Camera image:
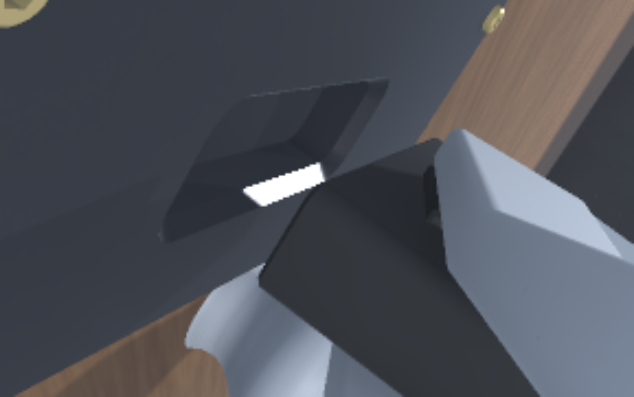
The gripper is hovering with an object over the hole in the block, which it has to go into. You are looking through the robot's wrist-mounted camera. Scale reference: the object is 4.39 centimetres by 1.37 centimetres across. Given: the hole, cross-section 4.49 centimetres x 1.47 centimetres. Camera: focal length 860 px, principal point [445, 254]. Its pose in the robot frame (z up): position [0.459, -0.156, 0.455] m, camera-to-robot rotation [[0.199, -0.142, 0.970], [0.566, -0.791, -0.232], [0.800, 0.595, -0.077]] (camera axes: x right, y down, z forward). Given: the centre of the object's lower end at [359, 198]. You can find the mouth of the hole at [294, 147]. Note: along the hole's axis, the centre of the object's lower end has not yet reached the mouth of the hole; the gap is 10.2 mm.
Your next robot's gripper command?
It's lined up and straight, so guide it straight in.
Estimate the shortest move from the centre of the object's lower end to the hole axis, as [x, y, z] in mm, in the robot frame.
[-0.2, 0.3, 0.0]
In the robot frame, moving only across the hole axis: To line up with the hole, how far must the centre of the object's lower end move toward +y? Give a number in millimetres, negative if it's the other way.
+0.3
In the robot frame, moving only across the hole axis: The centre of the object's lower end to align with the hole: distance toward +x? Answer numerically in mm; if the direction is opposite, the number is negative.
-0.2
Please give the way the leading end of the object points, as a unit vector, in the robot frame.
[0.00, 0.00, -1.00]
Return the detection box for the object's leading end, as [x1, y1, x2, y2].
[252, 137, 435, 283]
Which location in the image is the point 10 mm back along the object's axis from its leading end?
[424, 246]
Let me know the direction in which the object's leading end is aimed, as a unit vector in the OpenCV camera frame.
[-0.80, -0.60, 0.08]
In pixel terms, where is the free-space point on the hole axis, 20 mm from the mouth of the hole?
[424, 244]
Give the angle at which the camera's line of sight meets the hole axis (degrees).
73
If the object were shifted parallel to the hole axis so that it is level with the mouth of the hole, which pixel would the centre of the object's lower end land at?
[293, 149]
